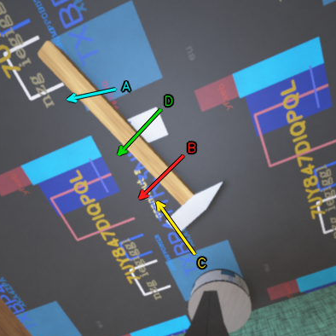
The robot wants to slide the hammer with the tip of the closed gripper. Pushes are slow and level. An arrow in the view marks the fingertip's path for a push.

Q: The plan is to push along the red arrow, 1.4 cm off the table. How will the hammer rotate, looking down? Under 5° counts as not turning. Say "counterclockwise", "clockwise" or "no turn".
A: counterclockwise
